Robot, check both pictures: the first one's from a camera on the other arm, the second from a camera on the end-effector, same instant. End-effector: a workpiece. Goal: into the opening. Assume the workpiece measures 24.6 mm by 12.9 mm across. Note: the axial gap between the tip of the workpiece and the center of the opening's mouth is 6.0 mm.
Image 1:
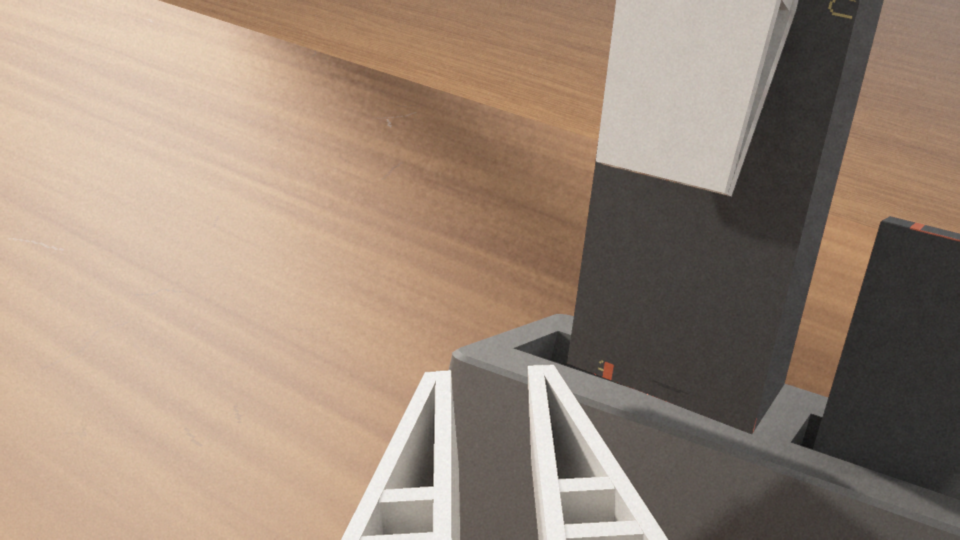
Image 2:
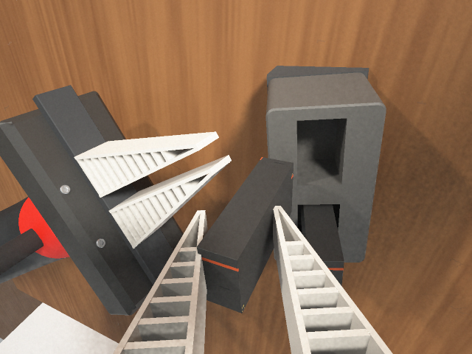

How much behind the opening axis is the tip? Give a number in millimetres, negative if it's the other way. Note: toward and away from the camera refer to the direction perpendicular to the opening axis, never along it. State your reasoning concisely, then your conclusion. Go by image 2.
Image 2: tip at [277, 185], opening at [320, 154]
Image 1: tip at [675, 374], opening at [628, 369]
Let g be the gap along the axis, d the offset away from image 2's camera, and s the offset to the right in image 2
s ≈ -18.2 mm
In image 2 it looks 8.8 mm out along the axis: 0.51 g + 0.86 d + 0.11 s = 8.8
In image 1 it looks 0.9 mm out along the axis: 0.97 g - 0.04 d + 0.24 s = 0.9
Solving: g = 5.8 mm, d = 9.1 mm
Answer: 9.1
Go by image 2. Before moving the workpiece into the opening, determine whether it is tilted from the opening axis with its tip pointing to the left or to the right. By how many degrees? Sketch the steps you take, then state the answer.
Tip at [277, 185]
50 mm back along its center line: [223, 277]
If it were straight, that would be at [276, 284]
The difference has a component of 54.2 px to the left
At about 3.34 px/mm, that's 54.2 / 3.34 = 16.2 mm
Its back end leans asin(16.2 / 50) = 19° that way, so its tip points to the right
Answer: 19 deg right
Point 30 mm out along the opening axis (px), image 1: [680, 170]
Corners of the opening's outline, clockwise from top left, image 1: [512, 348], [557, 330], [741, 390], [713, 416]
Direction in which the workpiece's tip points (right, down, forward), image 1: [-0.08, 0.87, 0.48]
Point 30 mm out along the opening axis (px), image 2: [329, 199]
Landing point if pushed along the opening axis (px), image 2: [277, 177]
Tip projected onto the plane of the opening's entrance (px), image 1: [663, 418]
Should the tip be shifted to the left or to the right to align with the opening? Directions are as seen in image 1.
Left
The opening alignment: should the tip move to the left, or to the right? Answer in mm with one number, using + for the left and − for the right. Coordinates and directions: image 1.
6.2
